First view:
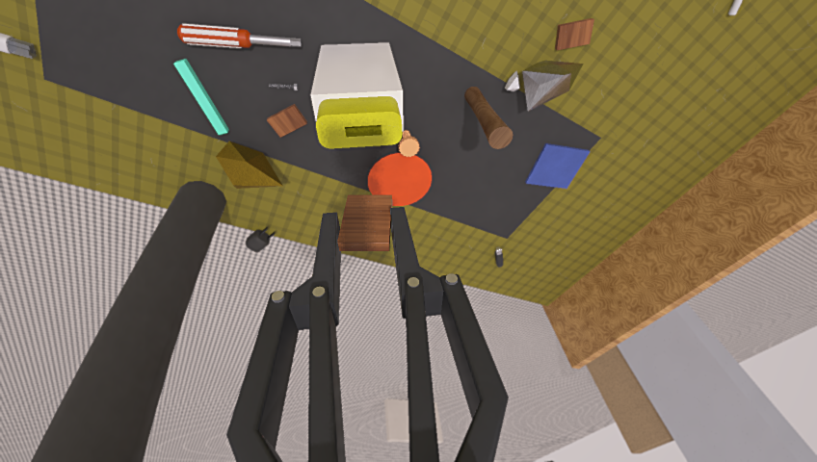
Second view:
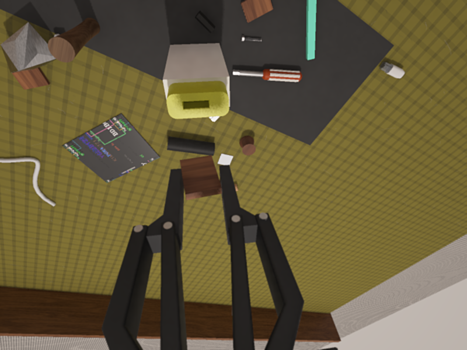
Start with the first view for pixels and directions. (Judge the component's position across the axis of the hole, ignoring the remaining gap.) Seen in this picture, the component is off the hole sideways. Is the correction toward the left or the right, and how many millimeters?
Toward the left, 2 mm

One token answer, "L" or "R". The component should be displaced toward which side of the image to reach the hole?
L

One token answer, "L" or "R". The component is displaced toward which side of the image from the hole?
R

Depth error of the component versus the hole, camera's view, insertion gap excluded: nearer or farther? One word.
nearer

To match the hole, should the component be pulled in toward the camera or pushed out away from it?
Pushed out

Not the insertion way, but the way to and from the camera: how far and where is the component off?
4 mm too close to the camera

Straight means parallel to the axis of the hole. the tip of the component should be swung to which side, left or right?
left
